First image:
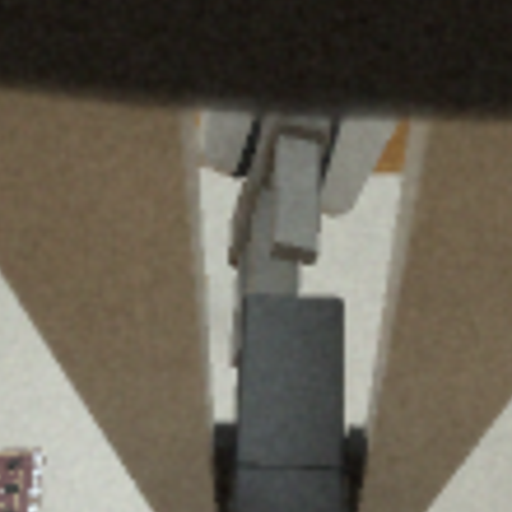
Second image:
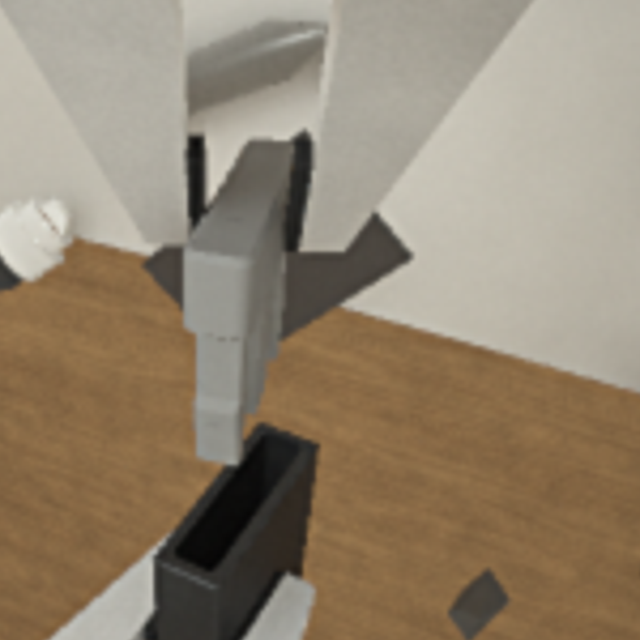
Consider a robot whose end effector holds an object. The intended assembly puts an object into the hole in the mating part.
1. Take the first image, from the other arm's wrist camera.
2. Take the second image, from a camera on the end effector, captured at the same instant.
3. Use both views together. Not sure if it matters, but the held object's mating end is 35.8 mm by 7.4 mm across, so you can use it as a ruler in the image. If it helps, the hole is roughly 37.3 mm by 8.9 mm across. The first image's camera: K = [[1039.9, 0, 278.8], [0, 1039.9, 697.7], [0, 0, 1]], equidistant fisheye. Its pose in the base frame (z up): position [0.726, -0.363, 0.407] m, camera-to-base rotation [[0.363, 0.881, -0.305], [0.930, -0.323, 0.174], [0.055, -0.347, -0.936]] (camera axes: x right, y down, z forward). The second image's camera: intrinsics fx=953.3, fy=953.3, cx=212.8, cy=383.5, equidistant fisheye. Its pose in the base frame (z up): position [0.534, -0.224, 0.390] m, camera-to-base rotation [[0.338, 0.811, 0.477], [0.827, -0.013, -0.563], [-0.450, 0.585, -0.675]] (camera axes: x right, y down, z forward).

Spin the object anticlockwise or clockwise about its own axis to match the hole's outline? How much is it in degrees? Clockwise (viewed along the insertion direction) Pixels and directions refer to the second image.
13.8° clockwise
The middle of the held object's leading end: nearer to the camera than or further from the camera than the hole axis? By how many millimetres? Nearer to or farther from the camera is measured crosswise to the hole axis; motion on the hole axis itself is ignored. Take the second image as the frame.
5.2 mm further
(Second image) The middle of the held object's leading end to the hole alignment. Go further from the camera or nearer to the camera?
Nearer
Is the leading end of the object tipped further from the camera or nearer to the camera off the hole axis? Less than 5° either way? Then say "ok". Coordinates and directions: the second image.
ok
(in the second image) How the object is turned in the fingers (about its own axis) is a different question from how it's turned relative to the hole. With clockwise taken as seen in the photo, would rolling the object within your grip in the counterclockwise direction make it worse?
No
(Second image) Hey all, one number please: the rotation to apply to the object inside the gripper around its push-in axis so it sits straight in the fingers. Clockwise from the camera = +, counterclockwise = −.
-12.9°
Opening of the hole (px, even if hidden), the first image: [289, 388]
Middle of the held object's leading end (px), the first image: [271, 312]
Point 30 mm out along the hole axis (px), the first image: [293, 253]
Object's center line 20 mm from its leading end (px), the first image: [275, 232]
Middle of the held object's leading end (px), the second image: [240, 400]
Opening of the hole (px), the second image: [241, 497]
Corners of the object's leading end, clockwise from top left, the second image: [241, 343], [279, 350], [237, 466], [194, 457]
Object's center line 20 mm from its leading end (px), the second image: [244, 308]
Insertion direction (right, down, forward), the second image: [-0.02, 0.76, 0.64]
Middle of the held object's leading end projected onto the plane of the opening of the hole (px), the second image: [236, 477]
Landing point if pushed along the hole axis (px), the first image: [267, 404]
